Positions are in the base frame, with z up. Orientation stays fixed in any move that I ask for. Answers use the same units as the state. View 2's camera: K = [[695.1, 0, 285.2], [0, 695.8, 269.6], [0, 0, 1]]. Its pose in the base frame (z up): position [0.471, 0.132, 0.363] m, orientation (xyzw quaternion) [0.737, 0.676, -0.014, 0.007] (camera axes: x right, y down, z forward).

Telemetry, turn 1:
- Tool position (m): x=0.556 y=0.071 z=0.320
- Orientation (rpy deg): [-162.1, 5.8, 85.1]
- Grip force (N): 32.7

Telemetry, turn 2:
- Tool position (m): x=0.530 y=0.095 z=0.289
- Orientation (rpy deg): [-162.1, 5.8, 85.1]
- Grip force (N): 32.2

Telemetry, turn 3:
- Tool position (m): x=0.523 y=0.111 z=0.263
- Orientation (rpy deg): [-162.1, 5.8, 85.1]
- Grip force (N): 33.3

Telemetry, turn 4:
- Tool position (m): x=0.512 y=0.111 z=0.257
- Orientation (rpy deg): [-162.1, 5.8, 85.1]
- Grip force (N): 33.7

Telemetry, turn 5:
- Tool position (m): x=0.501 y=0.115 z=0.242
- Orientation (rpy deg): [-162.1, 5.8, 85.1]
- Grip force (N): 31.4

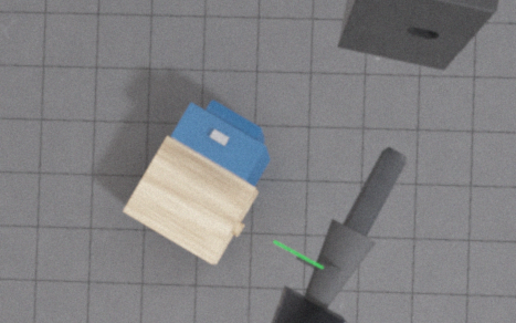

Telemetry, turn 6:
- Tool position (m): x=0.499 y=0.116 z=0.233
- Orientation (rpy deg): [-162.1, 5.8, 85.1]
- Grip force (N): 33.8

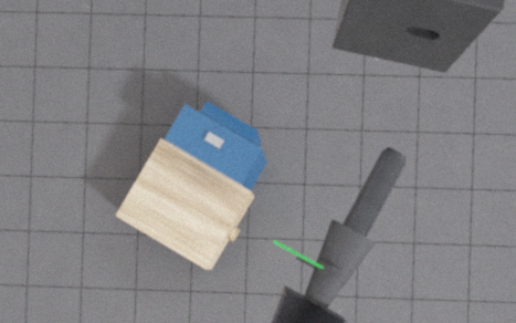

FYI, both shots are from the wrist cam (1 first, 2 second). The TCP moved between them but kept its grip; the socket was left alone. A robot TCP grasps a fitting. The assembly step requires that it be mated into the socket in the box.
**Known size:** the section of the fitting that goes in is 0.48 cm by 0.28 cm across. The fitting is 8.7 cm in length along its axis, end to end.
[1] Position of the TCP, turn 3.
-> x=0.523 y=0.111 z=0.263
